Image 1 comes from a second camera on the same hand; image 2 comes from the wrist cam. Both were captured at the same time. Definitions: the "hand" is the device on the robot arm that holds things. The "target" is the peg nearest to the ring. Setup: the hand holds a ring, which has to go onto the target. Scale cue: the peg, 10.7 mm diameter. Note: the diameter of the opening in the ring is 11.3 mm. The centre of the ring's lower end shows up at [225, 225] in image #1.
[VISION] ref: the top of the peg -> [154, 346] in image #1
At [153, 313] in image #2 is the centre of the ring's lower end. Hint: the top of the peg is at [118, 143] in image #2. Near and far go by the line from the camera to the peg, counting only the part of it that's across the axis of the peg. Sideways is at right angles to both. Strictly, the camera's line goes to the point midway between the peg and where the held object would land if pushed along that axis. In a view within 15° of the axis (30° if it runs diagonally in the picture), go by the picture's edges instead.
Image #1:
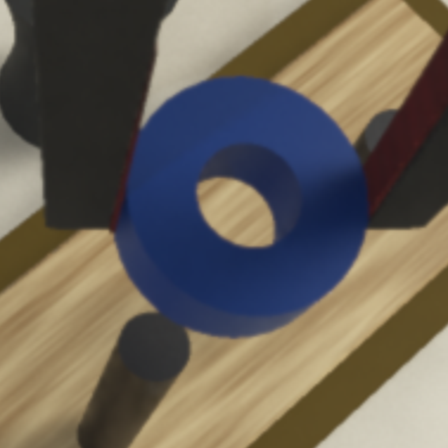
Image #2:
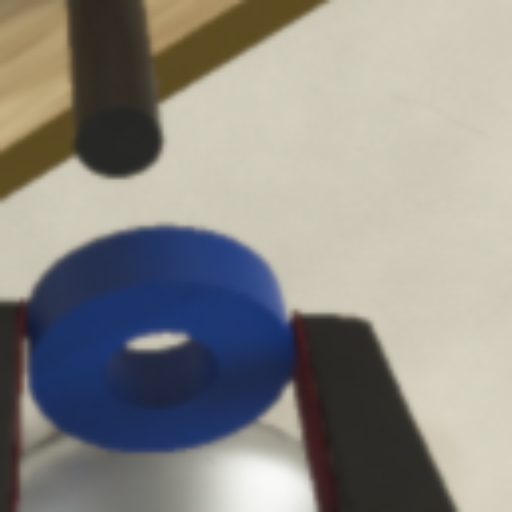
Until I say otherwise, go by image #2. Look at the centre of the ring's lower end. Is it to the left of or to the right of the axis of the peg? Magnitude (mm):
Right, 1.8 mm

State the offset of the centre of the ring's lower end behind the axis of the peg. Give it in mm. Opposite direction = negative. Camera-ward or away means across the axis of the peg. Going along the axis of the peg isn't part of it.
-1.8

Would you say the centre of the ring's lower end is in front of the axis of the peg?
Yes

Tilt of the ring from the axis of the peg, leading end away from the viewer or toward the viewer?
Toward

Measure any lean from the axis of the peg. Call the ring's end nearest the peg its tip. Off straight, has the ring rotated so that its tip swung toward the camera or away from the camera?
Toward the camera
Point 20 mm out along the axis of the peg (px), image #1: [190, 283]
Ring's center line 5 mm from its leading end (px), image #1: [241, 205]
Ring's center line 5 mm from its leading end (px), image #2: [158, 352]
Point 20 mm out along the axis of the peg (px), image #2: [129, 259]
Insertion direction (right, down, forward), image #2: [-0.01, -0.56, 0.83]
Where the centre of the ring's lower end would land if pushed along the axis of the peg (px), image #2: [133, 130]
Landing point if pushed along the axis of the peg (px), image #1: [164, 333]
